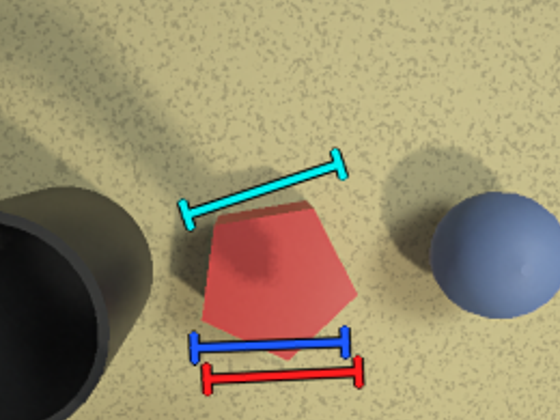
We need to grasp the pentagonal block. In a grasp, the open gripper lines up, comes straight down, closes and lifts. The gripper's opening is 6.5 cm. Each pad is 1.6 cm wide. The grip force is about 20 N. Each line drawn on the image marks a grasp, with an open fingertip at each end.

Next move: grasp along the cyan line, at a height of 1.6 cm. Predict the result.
A finger catches its edge, and pushes it aside.
